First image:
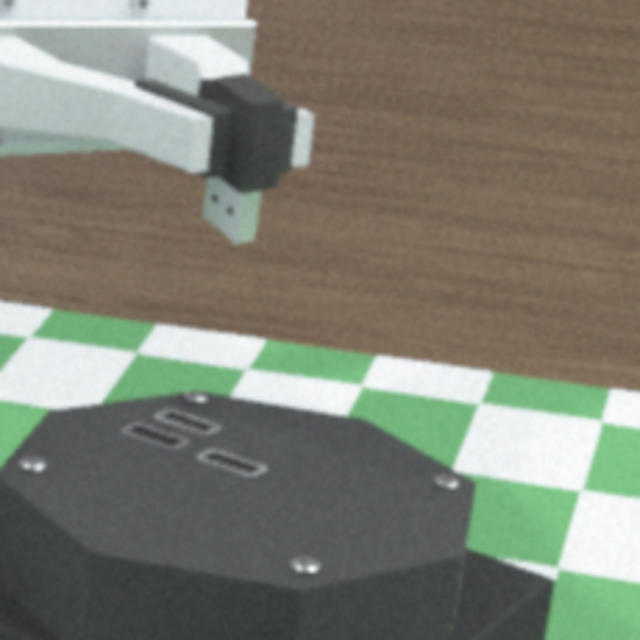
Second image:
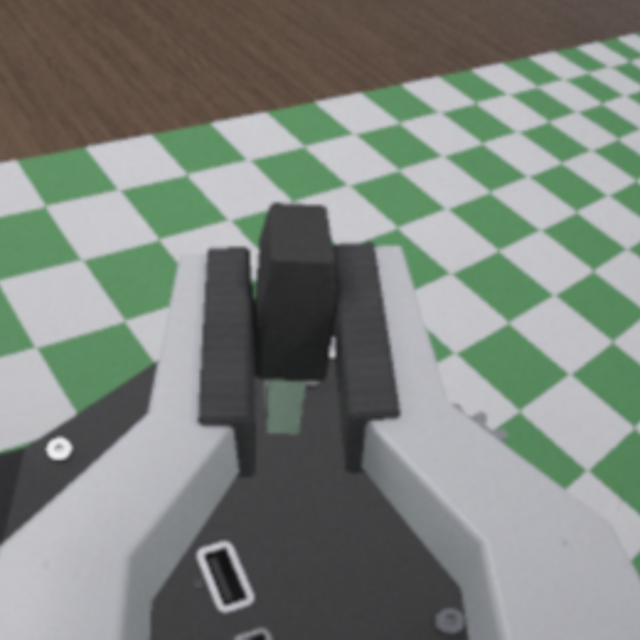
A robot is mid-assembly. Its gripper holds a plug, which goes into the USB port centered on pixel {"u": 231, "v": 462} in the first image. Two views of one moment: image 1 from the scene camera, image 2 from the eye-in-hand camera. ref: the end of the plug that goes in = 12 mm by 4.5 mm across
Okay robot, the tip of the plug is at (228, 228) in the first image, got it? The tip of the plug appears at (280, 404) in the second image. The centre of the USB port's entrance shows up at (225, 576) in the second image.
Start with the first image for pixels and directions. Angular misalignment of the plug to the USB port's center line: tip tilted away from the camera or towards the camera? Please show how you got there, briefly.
If it were straight, the plug would be seen about 75° from end-on
It's seen about 63° from end-on
Its tail end leans 75 - 63 = 12° towards the camera, so its tip points away from the camera
Final answer: away

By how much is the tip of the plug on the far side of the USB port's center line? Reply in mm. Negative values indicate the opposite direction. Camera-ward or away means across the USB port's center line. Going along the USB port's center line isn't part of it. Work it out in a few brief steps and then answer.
The first image: tip at (228, 228), USB port at (231, 462)
The second image: tip at (280, 404), USB port at (225, 576)
Let g be the gap along the axis, d the offset away from the first image's camera, and s the offset to the right in the first image
s ≈ -6.3 mm
In the first image it looks 45.6 mm out along the axis: 0.93 g + 0.37 d = 45.6
In the second image it looks 12.9 mm across the axis (right is positive): -0.77 d - 0.64 s = 12.9
Solving: g = 53.6 mm, d = -11.5 mm
Final answer: -11.5

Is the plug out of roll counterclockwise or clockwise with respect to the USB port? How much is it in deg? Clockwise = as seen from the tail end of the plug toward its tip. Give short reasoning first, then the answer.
Across its tip, its midline runs from (218, 230) to (237, 226)
Matched to the USB port, that would run from (221, 232) to (234, 224)
So it's rolled about 20° clockwise
Final answer: clockwise, 20 degrees
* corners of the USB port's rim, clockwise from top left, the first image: (200, 457), (213, 451), (263, 468), (250, 474)
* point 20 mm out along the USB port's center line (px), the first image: (242, 373)
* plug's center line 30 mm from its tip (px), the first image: (248, 89)
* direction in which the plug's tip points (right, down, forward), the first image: [-0.15, 0.87, 0.46]
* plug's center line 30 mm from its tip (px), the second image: (300, 232)
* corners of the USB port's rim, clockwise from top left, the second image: (202, 553), (226, 546), (248, 599), (223, 607)
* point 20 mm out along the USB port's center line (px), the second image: (215, 534)
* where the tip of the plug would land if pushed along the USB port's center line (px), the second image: (288, 552)
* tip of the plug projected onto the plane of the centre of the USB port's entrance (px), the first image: (199, 480)

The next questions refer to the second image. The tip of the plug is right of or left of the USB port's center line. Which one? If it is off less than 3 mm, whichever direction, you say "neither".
right

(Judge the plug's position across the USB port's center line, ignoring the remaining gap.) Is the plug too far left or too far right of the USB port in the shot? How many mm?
Right, 12.6 mm
